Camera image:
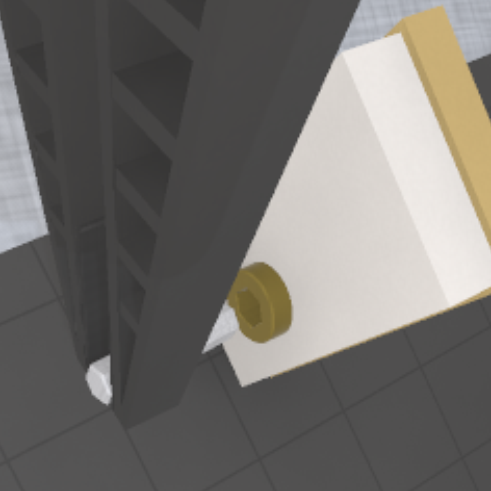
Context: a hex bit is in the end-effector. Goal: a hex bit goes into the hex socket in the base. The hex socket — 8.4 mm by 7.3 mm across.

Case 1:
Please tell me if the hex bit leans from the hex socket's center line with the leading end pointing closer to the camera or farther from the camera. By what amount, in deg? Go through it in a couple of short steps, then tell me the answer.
If it were straight, the hex bit would be seen about 61° from end-on
It's seen about 53° from end-on
Its rear end leans 61 - 53 = 8° closer to the camera, so its leading end points farther from the camera
So: farther, 8°
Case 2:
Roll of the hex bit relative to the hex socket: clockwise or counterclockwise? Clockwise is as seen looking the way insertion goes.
counterclockwise
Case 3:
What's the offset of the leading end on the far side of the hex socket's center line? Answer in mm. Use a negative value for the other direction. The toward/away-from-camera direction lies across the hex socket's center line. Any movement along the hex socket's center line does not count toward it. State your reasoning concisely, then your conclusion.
Leading end at (226, 318), hex socket at (248, 307)
Gap along the axis ≈ 6.6 mm
Pushed straight in, it lands at (254, 306)
Its miss has a component of 6.4 px closer to the camera
Scale that way ≈ 2.74 px/mm
Offset = 6.4 / 2.74 = 2.3 mm
So: -2.3
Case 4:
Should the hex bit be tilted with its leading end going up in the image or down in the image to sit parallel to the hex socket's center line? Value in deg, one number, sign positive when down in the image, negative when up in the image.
2
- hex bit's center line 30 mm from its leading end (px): (101, 383)
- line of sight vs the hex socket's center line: 59°
